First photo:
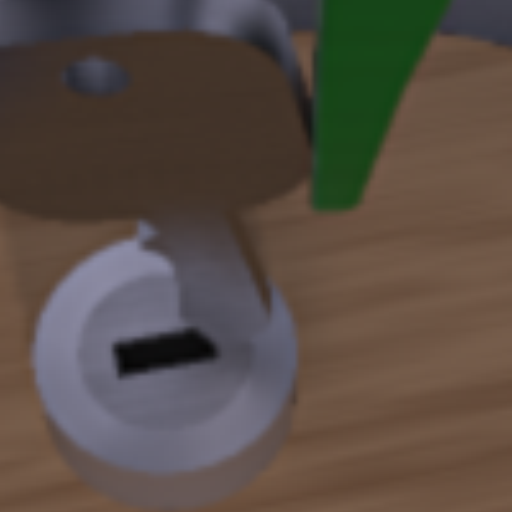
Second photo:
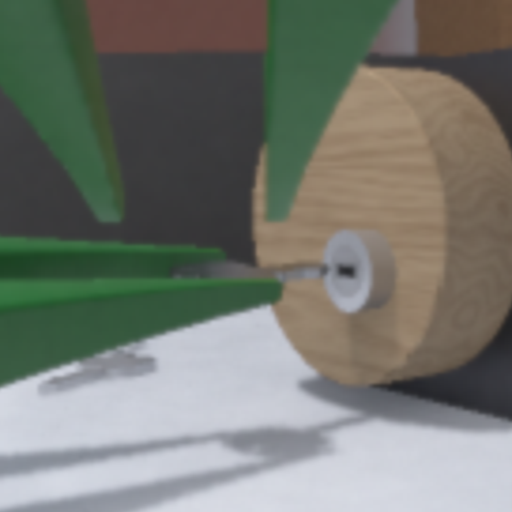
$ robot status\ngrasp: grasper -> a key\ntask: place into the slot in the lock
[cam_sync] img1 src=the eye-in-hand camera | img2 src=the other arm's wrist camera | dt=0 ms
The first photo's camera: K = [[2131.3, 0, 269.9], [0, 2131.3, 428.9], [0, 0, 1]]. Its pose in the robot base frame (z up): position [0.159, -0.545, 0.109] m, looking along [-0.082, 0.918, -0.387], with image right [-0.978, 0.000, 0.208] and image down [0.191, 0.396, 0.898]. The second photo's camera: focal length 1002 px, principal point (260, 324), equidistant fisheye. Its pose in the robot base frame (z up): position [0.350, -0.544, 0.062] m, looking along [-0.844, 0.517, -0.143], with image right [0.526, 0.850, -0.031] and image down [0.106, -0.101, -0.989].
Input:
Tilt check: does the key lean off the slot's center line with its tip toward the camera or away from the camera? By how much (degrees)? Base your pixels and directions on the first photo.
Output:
1° away

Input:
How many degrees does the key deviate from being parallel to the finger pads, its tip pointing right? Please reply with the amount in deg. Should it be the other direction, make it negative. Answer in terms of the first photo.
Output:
10

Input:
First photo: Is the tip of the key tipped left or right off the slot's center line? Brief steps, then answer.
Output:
Tip at (231, 328)
30 mm back along its center line: (136, 132)
If it were straight, that would be at (223, 117)
The difference has a component of 88.1 px left
At about 16.04 px/mm, that's 88.1 / 16.04 = 5.5 mm
Its tail end leans asin(5.5 / 30) = 11° that way, so its tip points right
Answer: Right

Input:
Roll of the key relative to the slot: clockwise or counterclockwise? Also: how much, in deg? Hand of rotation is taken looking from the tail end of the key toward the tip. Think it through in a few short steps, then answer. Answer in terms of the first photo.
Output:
Across its tip, its midline runs from (217, 329) to (245, 327)
Matched to the slot, that would run from (217, 332) to (245, 324)
So it's rolled about 12° clockwise
Answer: 12° clockwise
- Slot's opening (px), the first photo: (165, 351)
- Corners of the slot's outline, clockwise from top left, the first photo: (111, 343), (211, 324), (219, 359), (118, 378)
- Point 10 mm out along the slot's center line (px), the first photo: (159, 291)
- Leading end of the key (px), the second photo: (325, 268)
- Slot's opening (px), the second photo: (346, 271)
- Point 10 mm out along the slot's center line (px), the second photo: (312, 274)
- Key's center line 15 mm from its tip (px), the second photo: (281, 274)
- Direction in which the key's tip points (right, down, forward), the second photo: [0.74, -0.13, 0.66]
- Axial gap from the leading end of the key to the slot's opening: 2.6 mm
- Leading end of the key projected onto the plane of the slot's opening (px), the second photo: (334, 268)
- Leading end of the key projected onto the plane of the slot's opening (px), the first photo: (232, 343)

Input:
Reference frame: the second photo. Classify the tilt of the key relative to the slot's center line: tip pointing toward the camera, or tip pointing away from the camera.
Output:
Away

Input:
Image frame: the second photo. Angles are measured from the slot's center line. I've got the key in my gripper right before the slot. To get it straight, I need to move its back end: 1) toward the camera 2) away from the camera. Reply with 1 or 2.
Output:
2
